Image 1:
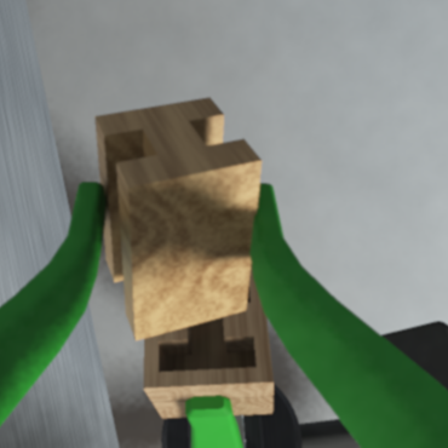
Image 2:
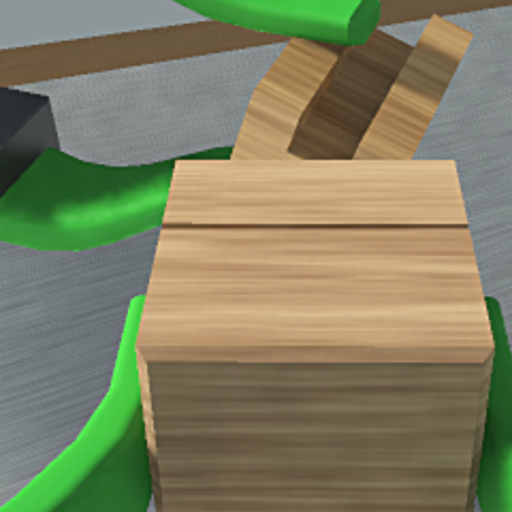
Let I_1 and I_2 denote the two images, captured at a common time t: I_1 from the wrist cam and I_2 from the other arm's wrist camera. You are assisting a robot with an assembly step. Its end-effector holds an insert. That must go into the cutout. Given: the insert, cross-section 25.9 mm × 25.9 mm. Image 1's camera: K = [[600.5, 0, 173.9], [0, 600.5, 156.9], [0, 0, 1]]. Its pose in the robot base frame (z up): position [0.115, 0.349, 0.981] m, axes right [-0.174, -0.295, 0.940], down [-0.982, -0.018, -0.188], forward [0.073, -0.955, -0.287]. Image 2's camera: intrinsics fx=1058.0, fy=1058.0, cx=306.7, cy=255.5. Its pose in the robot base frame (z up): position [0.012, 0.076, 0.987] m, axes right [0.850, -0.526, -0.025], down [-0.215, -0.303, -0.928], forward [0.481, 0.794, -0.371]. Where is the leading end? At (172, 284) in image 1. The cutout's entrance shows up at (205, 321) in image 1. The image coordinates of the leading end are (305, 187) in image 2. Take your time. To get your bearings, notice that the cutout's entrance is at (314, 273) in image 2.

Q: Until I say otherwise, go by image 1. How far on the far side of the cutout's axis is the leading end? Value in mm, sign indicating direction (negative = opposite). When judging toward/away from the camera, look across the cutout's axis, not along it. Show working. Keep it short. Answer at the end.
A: Image 1: leading end at (172, 284), cutout at (205, 321)
Image 2: leading end at (305, 187), cutout at (314, 273)
Let g be the gap along the axis, d the offset away from image 1's camera, and s the offset to the right in image 1
s ≈ -5.4 mm
In image 1 it looks 10.1 mm out along the axis: 0.35 g + 0.94 d + 0.04 s = 10.1
In image 2 it looks 13.7 mm out along the axis: 0.58 g - 0.18 d + 0.79 s = 13.7
Solving: g = 30.8 mm, d = -0.5 mm
Final answer: -0.5
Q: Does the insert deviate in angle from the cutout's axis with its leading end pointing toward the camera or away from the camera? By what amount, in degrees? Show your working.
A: Leading end at (172, 284)
30 mm back along its center line: (173, 182)
If it were straight, that would be at (153, 222)
The difference has a component of 38.9 px away from the camera
At about 4.21 px/mm, that's 38.9 / 4.21 = 9.2 mm
Its rear end leans asin(9.2 / 30) = 18° that way, so its leading end points toward the camera
Final answer: Toward, 18 degrees
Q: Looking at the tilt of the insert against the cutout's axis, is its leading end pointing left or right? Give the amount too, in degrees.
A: Left, 12 degrees
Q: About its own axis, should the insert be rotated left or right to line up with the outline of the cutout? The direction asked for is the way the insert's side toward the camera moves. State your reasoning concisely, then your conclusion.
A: Across its leading end, its midline runs from (119, 297) to (223, 271)
Matched to the cutout, that would run from (118, 283) to (227, 284)
So it's rolled about 20° right
Final answer: Left
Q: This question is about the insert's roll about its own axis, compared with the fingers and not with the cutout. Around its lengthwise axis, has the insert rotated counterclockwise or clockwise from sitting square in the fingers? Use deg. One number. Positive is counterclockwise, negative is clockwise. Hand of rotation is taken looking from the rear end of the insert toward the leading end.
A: 20
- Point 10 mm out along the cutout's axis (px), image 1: (201, 308)
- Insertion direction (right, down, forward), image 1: [0.12, 0.57, 0.81]
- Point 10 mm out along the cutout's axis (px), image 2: (315, 231)
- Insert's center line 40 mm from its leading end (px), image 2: (381, 60)
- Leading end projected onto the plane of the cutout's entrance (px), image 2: (303, 304)
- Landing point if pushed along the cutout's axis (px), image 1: (186, 328)
